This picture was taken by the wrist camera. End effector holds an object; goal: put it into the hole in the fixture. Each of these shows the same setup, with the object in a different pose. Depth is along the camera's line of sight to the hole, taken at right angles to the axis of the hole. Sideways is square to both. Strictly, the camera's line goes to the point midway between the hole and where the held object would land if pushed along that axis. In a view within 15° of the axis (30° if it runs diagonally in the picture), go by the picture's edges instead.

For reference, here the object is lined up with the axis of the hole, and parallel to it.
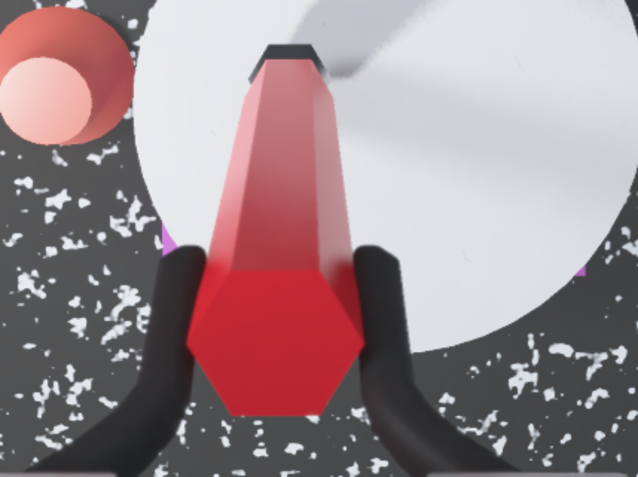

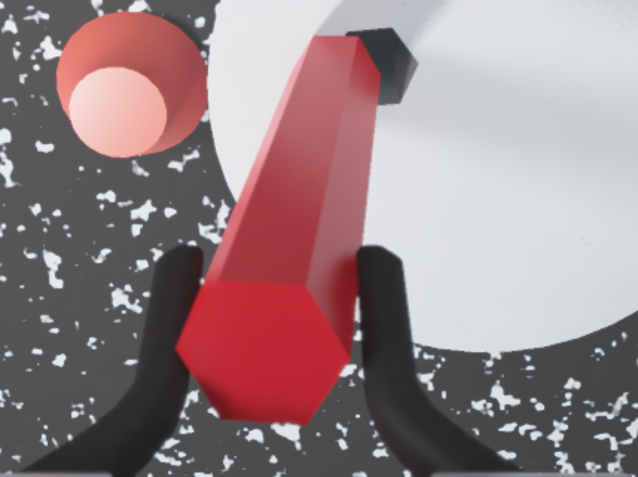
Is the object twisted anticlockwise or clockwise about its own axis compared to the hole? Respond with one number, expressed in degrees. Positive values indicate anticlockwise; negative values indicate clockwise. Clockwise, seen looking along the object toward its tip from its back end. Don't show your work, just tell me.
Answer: -6.3
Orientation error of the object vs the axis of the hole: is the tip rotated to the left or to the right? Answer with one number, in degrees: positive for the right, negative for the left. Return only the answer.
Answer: 3.6
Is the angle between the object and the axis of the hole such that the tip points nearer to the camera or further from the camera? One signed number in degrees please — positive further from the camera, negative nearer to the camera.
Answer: -2.0
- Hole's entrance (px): [373, 67]

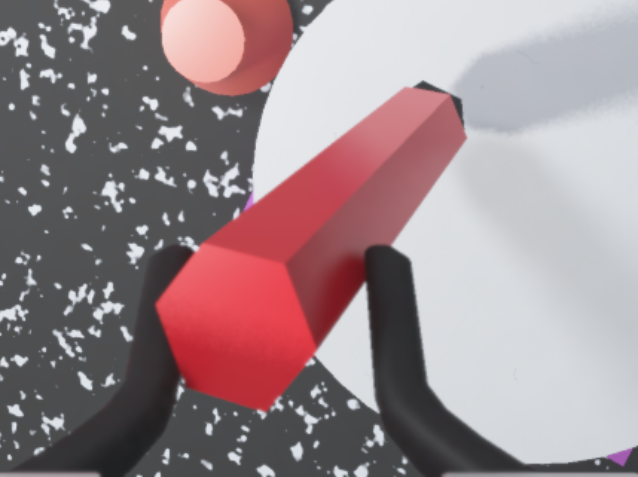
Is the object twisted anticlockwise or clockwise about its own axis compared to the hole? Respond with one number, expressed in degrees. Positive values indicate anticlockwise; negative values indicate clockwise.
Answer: 16.9
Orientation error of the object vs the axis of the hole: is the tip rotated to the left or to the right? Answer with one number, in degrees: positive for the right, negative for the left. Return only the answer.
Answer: 5.8
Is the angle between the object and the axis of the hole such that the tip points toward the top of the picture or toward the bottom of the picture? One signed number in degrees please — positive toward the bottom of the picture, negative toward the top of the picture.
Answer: -1.9
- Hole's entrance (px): [426, 122]

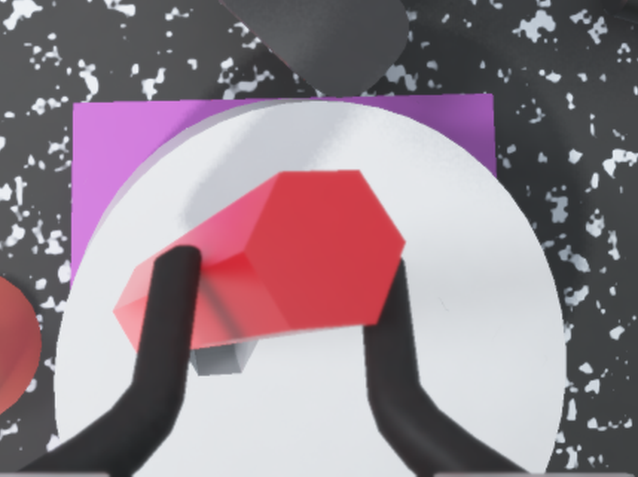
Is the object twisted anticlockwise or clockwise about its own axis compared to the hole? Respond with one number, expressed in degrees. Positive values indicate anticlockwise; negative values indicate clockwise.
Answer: 0.0
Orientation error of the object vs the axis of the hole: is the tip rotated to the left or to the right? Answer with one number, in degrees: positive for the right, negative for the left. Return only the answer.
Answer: -9.6
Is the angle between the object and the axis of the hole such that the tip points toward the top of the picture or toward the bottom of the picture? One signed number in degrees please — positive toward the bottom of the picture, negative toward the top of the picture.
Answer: 15.7
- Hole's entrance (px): [219, 335]

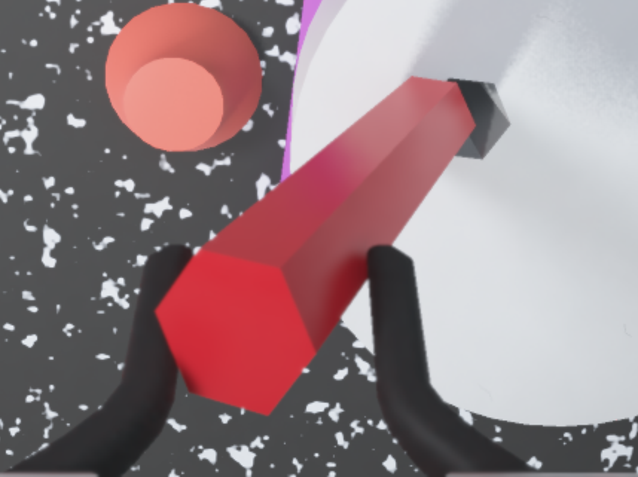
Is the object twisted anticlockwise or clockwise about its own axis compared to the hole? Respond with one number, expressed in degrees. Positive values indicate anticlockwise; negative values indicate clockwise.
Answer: 2.7
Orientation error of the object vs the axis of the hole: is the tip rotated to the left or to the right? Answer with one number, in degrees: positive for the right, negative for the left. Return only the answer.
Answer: 16.3
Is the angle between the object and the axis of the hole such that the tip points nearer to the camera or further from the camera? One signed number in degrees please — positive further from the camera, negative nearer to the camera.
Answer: 11.8
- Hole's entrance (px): [465, 118]
